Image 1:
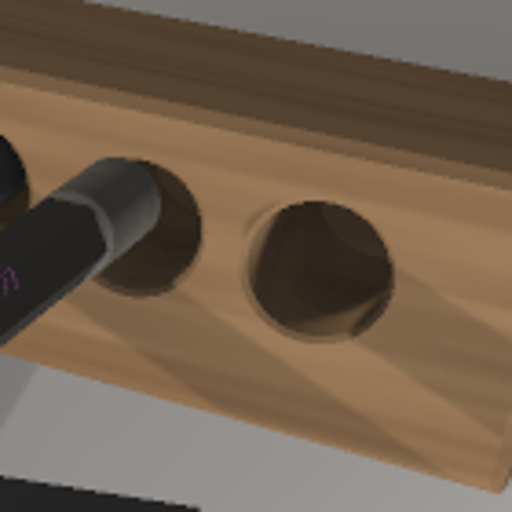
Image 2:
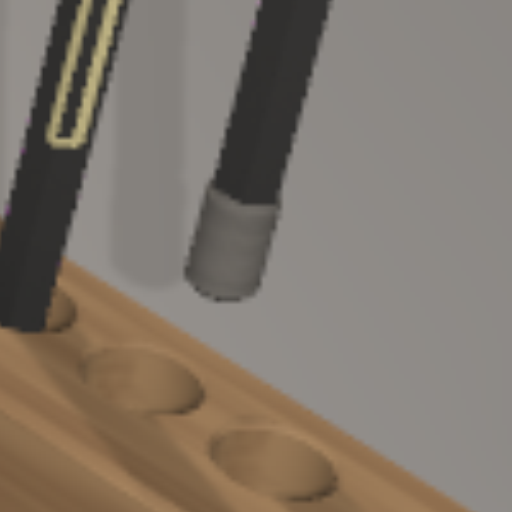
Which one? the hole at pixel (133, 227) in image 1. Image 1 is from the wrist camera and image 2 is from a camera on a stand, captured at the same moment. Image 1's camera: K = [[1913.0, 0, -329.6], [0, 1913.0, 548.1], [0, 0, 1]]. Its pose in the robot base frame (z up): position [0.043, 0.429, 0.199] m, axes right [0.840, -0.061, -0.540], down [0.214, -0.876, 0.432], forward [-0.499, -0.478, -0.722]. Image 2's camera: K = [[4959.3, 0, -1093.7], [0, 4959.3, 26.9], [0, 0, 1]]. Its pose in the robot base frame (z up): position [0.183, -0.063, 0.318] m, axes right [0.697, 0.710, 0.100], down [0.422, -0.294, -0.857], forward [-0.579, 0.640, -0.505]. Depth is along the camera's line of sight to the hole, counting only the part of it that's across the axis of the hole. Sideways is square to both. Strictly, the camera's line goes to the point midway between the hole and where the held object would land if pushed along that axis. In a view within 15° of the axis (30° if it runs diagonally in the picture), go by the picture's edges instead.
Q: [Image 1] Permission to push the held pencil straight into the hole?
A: No. Move the held pencil 2.1 mm to the left and 6.8 mm toward the bottom of the picture. Then push it straight in.

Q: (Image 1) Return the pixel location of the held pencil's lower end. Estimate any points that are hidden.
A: (122, 196)

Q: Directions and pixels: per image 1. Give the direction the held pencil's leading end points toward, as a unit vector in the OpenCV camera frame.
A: [0.55, -0.42, 0.72]

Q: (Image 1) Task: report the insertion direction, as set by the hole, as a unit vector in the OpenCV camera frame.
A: [0.54, -0.43, 0.72]

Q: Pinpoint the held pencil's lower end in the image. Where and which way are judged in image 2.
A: (219, 287)

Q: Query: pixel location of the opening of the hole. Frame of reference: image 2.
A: (144, 377)

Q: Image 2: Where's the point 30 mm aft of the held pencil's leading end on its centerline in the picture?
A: (283, 47)

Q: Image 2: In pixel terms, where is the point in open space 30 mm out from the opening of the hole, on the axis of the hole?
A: (208, 143)

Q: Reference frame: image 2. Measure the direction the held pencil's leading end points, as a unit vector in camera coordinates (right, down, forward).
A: [-0.09, 0.87, 0.49]

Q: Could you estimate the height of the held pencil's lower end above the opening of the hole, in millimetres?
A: 10.4 mm

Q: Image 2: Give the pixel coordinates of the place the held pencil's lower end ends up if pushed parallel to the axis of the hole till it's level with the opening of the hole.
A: (197, 367)

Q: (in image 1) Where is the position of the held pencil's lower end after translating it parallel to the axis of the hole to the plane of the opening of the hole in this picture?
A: (162, 163)

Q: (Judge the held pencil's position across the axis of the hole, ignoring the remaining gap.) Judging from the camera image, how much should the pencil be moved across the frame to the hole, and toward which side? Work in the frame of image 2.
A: 5.1 mm toward the left

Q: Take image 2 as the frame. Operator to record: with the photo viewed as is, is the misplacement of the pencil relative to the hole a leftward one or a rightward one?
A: Rightward
